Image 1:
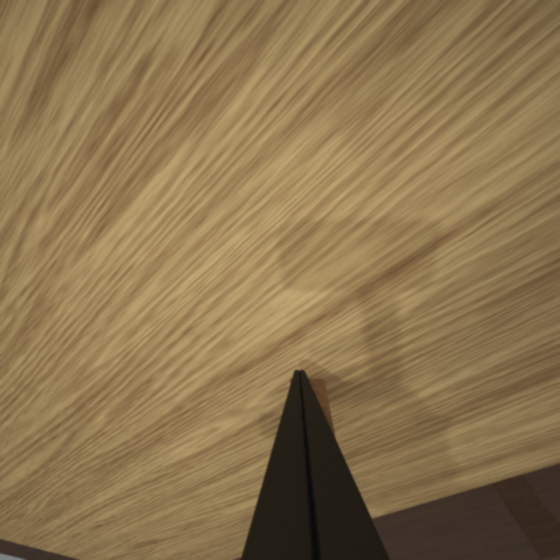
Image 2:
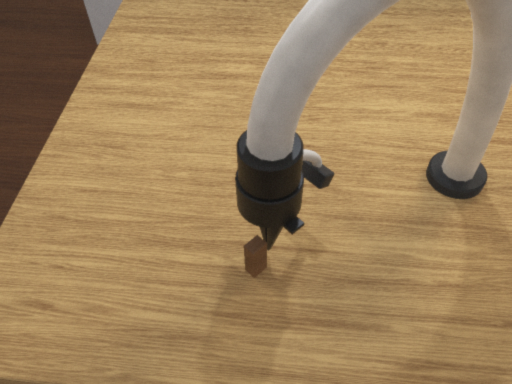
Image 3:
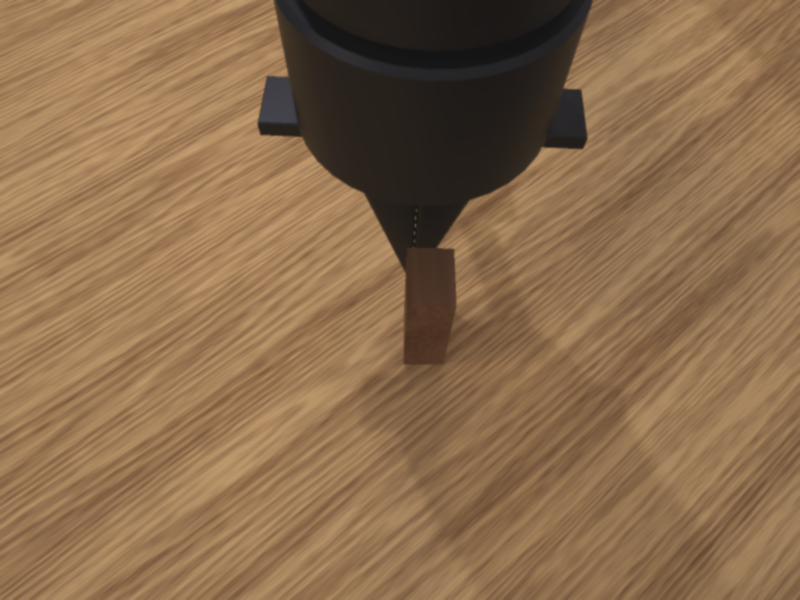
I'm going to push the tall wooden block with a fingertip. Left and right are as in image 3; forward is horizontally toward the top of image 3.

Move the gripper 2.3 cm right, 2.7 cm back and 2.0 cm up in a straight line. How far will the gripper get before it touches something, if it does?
About 1.9 cm
